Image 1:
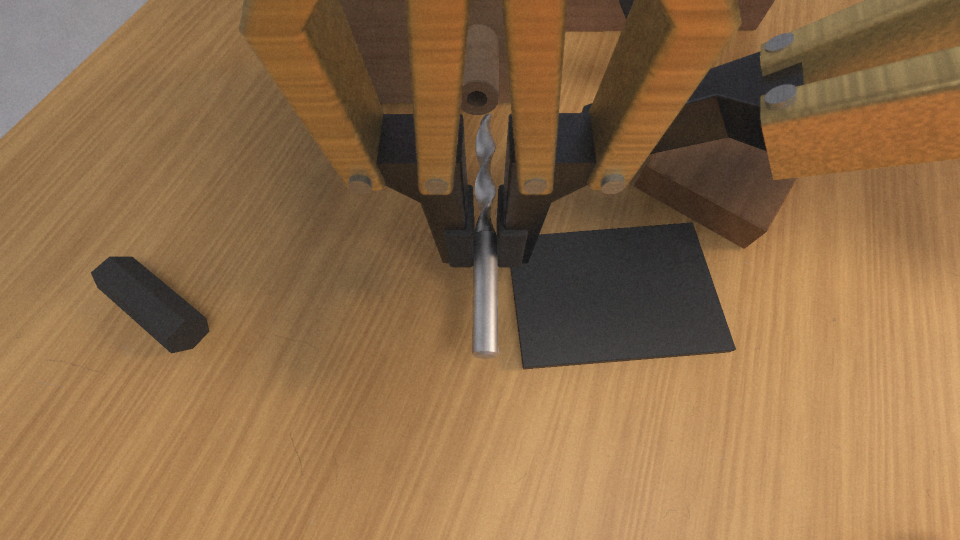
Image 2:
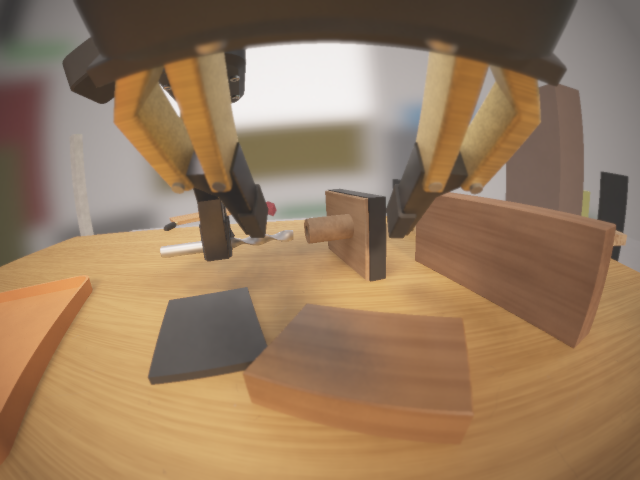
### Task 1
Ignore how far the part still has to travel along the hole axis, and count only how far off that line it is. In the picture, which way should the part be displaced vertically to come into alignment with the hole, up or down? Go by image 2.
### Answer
Up
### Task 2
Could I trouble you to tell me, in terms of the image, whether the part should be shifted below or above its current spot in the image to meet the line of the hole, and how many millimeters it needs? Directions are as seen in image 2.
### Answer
Above, 1.1 mm
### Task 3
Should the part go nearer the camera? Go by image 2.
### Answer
No
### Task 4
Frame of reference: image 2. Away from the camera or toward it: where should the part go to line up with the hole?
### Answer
Away from it
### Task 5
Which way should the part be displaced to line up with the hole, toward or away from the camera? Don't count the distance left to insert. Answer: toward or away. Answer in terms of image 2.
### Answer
away
